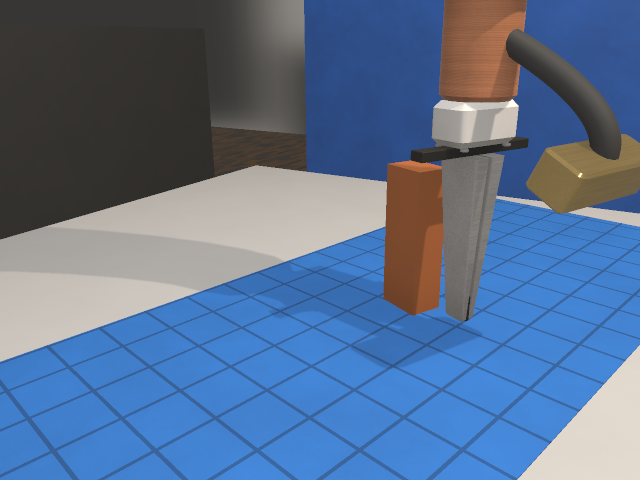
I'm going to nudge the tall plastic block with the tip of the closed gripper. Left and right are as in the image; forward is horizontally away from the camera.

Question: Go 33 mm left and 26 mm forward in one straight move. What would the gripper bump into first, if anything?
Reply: The tall plastic block
